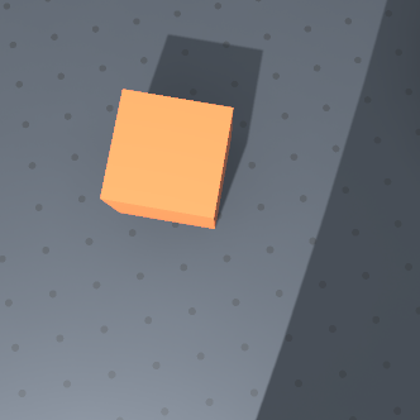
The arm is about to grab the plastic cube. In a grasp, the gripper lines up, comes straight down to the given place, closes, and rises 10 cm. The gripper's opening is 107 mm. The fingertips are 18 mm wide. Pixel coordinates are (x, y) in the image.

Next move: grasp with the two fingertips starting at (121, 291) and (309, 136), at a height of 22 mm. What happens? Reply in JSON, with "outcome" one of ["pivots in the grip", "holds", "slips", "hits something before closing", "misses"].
{"outcome": "slips"}
